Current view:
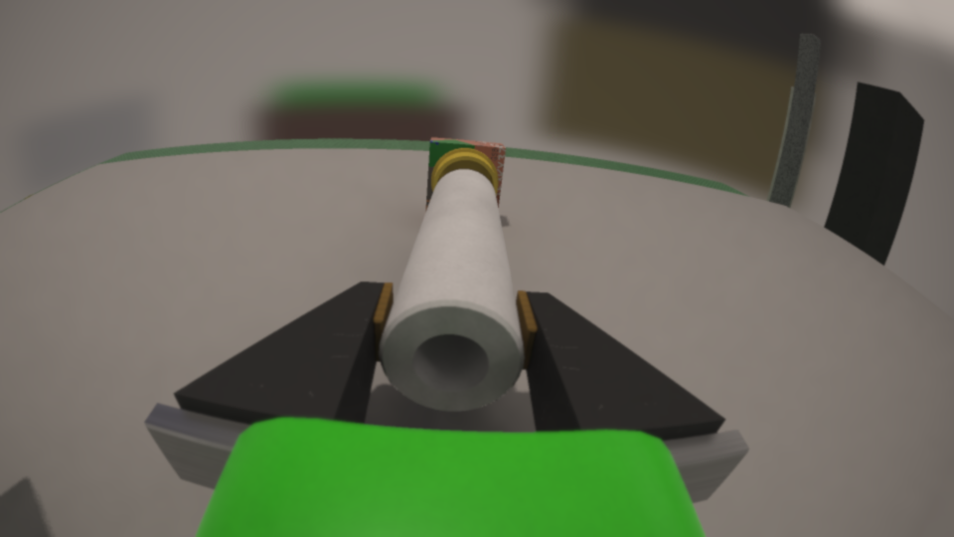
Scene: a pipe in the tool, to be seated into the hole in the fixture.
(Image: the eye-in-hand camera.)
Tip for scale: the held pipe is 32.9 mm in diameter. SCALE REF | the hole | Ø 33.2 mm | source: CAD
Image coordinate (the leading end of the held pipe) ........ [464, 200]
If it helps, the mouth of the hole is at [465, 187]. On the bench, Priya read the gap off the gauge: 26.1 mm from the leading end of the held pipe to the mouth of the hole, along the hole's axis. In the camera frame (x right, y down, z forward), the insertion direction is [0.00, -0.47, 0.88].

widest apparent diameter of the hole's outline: 57 px
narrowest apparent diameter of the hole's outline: 54 px
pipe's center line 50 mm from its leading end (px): [461, 235]
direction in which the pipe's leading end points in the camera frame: [0.05, -0.46, 0.89]
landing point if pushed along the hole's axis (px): [463, 187]
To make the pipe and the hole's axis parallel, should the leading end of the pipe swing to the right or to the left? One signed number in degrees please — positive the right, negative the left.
-3
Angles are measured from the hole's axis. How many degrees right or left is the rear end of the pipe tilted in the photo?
3° left.
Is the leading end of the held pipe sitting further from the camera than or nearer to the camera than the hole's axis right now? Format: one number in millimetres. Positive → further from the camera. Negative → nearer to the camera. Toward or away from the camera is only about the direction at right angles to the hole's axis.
-0.4
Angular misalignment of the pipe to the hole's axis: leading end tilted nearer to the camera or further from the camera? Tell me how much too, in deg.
further, 1 degree
